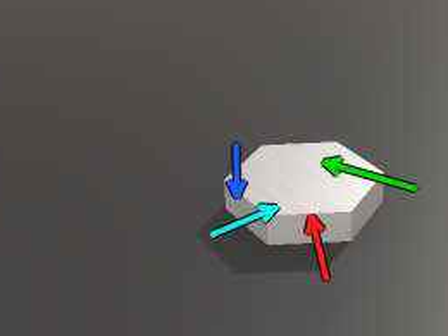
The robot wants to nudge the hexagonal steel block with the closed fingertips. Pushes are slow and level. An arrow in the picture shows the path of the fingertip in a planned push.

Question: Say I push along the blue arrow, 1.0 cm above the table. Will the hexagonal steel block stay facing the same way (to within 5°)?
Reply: No.
